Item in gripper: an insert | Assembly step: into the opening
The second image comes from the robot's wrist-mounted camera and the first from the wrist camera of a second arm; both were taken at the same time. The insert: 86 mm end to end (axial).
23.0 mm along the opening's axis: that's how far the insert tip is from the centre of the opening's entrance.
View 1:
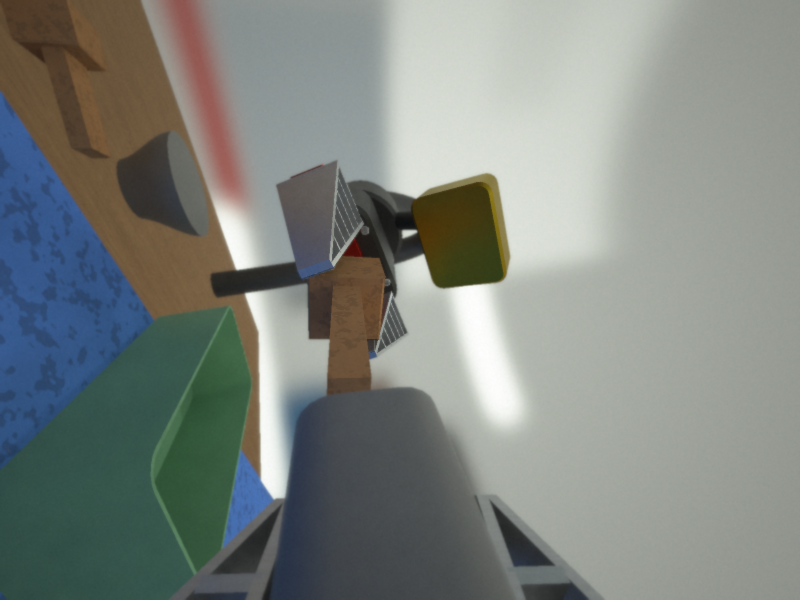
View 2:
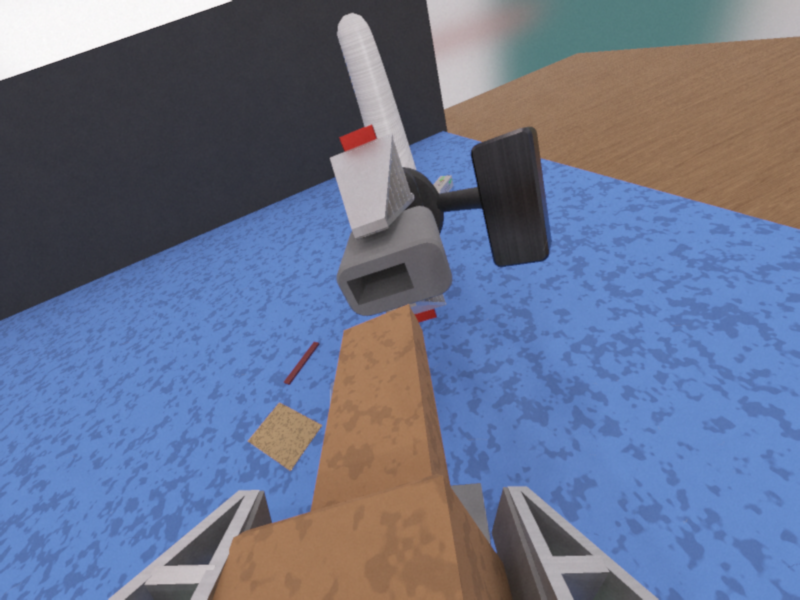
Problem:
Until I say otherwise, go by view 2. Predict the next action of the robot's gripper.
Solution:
Tilt the insert's tail end 2° away from the camera, pivoting on its tip. Turn it 5° clockwise, as seen from its tail end. Shift the insert 2.0 mm left and 3.7 mm toward the camera. Then guide it straight in.
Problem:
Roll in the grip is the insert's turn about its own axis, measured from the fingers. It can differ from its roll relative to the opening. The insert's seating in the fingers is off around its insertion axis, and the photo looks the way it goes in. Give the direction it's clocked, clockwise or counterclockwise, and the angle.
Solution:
counterclockwise, 26°
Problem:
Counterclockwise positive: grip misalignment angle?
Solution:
+26°
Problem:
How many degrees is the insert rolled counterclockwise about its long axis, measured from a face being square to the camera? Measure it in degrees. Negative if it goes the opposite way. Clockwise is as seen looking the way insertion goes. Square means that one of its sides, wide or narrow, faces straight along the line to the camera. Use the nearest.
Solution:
26
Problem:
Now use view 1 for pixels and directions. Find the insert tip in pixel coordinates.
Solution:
(347, 411)
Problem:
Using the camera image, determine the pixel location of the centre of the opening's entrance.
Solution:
(373, 489)
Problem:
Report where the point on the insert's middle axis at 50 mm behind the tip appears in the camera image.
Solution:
(346, 320)
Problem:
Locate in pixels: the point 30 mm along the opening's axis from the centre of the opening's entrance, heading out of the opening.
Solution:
(361, 393)
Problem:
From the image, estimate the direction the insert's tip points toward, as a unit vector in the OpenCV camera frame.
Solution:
[0.17, 0.45, -0.88]
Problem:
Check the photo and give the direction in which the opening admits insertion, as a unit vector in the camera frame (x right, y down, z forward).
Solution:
[0.19, 0.41, -0.89]
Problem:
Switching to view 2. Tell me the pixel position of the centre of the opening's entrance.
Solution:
(380, 284)
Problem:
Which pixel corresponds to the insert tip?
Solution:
(383, 330)
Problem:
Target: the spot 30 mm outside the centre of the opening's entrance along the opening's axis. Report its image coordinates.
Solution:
(376, 334)
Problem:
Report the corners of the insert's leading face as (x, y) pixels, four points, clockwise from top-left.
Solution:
(343, 330), (408, 303), (422, 330), (360, 354)
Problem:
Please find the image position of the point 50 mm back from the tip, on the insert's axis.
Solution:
(383, 485)
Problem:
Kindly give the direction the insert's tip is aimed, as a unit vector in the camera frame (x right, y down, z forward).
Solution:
[-0.05, -0.52, 0.85]
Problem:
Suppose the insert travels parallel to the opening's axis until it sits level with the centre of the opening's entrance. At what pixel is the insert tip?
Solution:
(385, 293)
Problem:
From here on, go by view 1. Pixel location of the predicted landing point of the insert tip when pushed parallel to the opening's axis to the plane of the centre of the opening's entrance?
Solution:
(352, 492)
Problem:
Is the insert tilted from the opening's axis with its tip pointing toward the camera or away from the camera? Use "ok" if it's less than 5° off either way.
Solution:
ok
